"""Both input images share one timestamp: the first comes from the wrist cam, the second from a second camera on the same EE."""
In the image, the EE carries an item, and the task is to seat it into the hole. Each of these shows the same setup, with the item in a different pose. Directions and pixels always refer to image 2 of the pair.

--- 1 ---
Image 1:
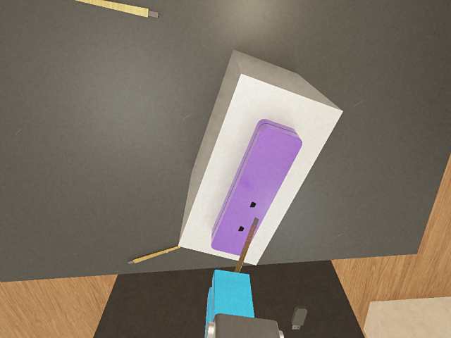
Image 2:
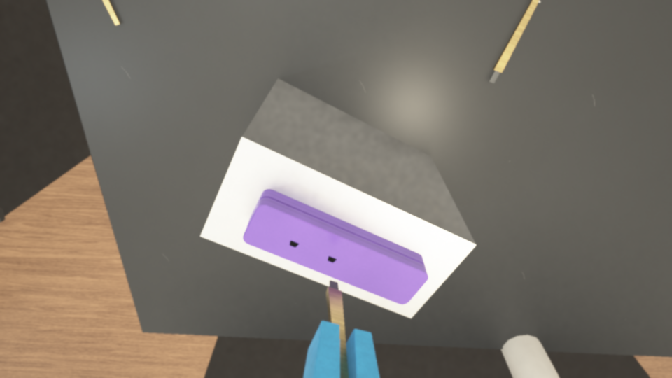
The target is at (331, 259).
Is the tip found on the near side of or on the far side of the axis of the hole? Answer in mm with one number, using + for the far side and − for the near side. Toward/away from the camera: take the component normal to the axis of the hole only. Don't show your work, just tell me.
0
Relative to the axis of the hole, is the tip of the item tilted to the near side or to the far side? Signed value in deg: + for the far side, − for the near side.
19.0
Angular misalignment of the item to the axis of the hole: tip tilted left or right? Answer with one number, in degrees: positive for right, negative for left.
-2.8
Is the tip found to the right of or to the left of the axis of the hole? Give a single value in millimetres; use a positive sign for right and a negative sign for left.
1
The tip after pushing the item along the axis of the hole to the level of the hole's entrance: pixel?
(333, 260)

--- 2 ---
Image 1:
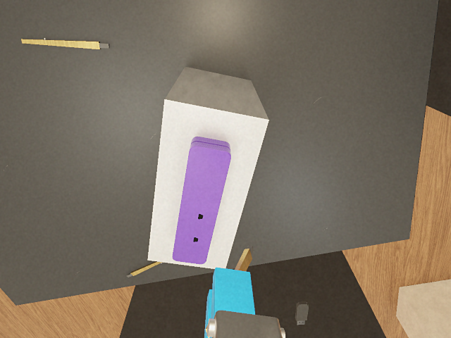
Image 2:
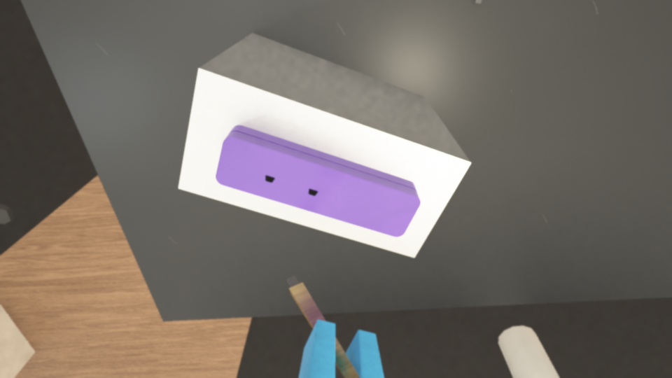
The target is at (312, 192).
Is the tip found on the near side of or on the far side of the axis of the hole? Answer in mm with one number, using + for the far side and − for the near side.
32
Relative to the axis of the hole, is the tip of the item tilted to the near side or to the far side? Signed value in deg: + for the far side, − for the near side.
18.9
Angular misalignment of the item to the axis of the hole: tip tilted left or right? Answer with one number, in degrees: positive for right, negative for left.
-20.3
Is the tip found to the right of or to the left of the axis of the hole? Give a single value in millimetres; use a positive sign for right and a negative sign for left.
-4
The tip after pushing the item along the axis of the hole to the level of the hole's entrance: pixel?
(296, 244)

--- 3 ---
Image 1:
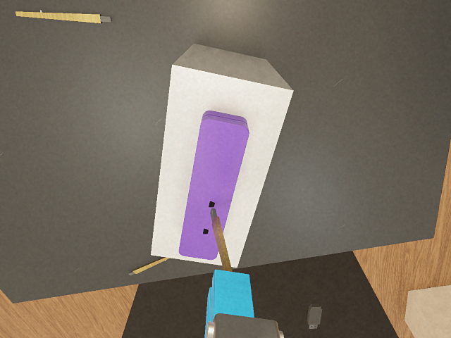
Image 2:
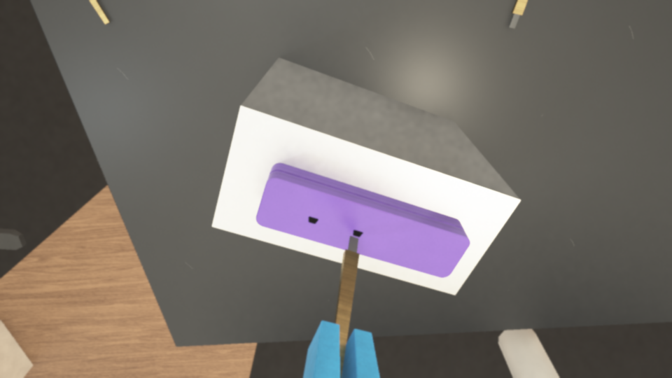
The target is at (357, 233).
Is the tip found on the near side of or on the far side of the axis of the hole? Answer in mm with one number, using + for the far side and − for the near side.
0
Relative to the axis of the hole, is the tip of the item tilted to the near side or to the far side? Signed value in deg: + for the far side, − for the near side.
-10.3
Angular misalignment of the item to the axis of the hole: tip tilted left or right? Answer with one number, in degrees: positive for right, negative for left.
8.5
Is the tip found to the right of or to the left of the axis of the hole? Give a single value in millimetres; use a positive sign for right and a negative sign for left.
-2
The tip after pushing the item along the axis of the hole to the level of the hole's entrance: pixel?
(353, 234)

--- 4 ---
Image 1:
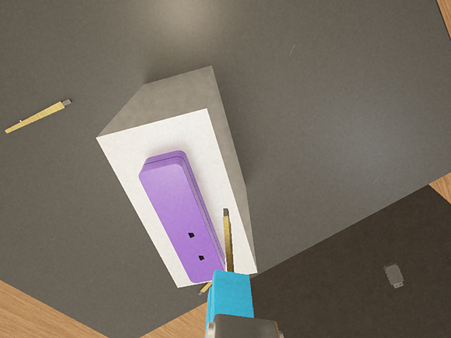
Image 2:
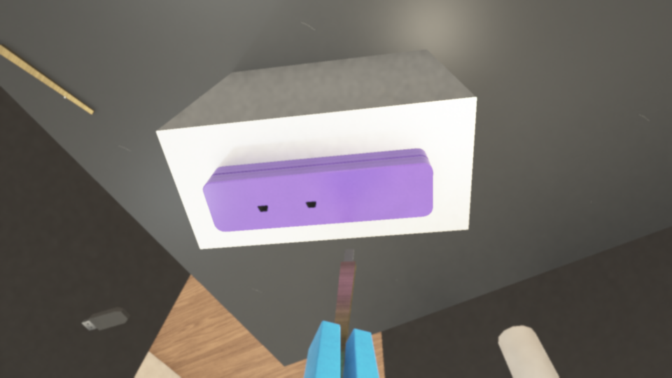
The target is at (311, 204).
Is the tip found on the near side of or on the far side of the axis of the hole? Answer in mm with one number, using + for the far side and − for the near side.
22
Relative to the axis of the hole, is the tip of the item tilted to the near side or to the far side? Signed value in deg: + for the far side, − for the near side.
-1.6
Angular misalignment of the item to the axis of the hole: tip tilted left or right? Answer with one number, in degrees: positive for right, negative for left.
3.6
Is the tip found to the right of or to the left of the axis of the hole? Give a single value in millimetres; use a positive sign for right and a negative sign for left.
18
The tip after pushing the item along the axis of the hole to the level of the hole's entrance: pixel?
(349, 250)

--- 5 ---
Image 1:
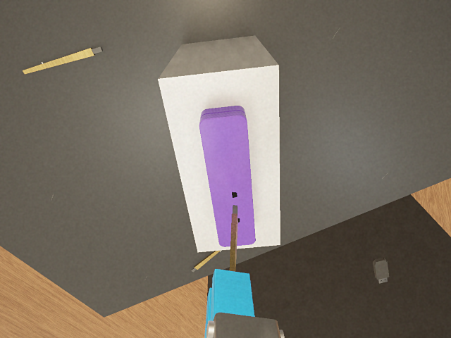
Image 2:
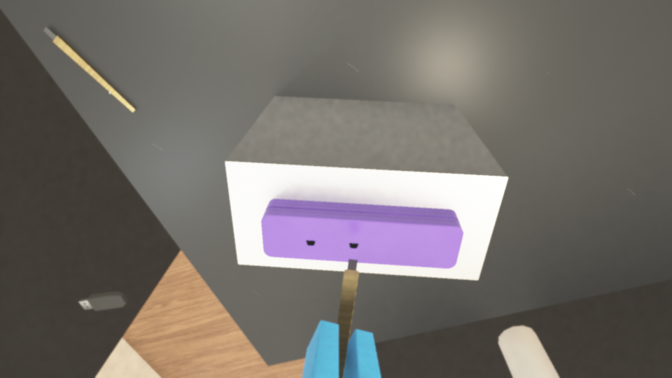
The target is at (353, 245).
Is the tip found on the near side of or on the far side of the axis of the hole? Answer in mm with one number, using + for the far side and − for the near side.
0
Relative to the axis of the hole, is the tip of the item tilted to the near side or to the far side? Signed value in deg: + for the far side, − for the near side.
5.0
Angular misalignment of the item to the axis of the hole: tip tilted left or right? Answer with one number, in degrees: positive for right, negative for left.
3.6
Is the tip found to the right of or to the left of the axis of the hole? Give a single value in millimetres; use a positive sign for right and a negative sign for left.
0
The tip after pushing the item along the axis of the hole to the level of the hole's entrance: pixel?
(353, 245)

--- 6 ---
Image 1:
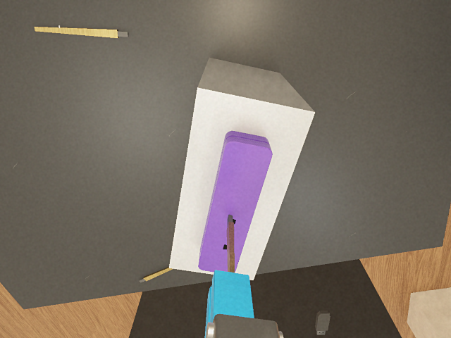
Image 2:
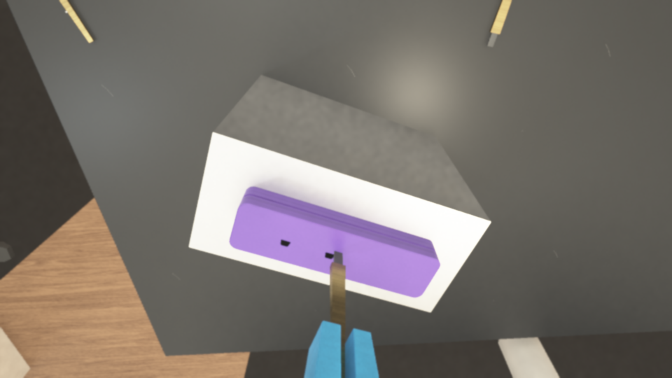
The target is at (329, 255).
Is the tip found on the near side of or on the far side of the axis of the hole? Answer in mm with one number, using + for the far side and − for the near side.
-1
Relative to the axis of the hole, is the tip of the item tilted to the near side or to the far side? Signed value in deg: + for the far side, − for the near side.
0.0
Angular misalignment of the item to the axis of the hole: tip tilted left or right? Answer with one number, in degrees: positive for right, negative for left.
0.0
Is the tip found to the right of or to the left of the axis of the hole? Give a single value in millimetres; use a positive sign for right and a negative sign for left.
4
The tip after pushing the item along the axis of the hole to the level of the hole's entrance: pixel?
(337, 253)
